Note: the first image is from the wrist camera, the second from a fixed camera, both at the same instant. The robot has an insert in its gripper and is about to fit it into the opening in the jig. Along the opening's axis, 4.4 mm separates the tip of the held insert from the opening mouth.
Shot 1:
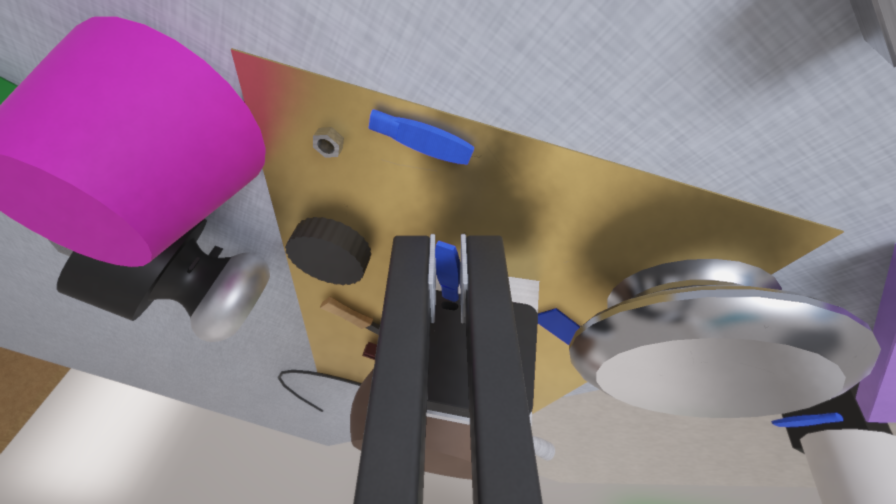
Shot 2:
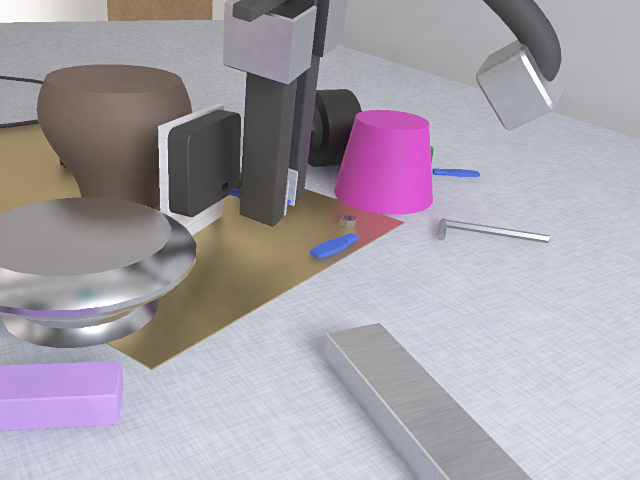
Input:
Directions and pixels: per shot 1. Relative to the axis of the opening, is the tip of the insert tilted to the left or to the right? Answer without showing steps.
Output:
Right

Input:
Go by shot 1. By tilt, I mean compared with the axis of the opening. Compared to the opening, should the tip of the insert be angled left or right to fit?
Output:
Left.

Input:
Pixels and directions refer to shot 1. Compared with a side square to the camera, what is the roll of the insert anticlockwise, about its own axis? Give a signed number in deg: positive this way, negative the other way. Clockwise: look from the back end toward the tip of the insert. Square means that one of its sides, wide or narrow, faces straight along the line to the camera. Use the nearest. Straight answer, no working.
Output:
-29

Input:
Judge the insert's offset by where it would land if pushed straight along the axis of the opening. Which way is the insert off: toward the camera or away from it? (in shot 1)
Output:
Away from the camera, 2 mm.

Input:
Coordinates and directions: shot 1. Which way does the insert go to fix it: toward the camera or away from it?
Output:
Toward the camera, 2 mm.

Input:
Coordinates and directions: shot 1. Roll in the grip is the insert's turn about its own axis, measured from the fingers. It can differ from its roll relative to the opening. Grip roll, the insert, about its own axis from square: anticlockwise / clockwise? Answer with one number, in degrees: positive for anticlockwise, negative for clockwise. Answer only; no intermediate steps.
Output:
-25

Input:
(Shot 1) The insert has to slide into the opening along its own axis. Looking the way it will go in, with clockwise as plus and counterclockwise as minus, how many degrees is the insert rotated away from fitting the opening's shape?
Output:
+14°

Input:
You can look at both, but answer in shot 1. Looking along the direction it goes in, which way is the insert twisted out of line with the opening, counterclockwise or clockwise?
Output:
It's twisted 14° clockwise out of line.
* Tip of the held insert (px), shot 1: (450, 296)
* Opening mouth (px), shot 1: (449, 305)
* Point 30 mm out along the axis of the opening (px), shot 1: (447, 266)
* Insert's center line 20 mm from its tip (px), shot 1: (448, 271)
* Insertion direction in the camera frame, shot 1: [0.02, 0.61, 0.79]
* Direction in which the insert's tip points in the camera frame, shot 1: [0.05, 0.59, 0.80]
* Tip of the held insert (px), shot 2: (231, 191)
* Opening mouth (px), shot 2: (224, 186)
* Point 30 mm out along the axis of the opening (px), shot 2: (270, 197)
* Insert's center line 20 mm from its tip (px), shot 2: (262, 197)
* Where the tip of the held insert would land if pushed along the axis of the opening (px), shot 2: (224, 190)
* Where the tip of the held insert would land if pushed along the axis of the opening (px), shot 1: (450, 301)
